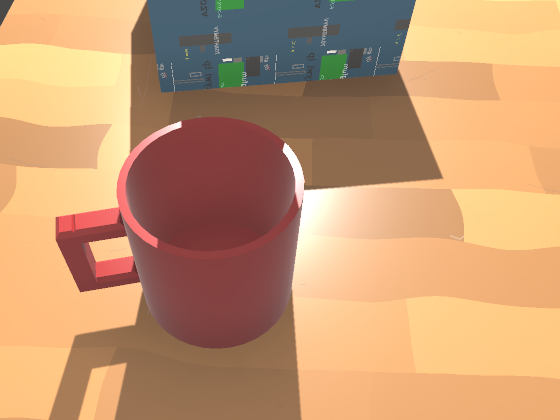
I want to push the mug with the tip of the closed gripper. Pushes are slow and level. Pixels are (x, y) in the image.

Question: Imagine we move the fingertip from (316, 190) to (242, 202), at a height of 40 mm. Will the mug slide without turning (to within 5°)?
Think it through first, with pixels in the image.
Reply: In the image, it goes mostly left.
The center of mass is at (202, 246). Projected to the push's height, it's at (200, 236).
The push's line passes above the center of mass.
Pushing left, above the center of mass, turns it counterclockwise.
Answer: No.
